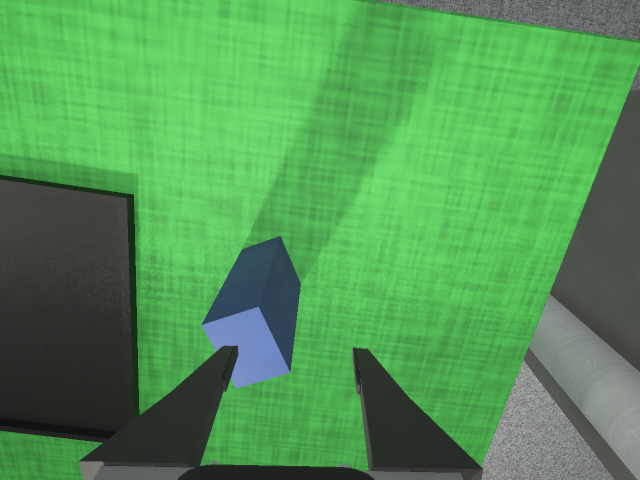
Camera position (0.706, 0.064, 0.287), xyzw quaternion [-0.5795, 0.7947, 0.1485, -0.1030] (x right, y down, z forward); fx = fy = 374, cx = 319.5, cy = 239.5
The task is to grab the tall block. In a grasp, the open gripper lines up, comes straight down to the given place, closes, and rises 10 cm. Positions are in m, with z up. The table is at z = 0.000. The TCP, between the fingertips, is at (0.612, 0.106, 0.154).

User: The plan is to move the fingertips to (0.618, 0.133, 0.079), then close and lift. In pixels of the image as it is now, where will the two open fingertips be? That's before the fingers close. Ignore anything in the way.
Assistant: (220, 277) and (299, 278)

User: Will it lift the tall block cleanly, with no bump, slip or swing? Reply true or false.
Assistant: false
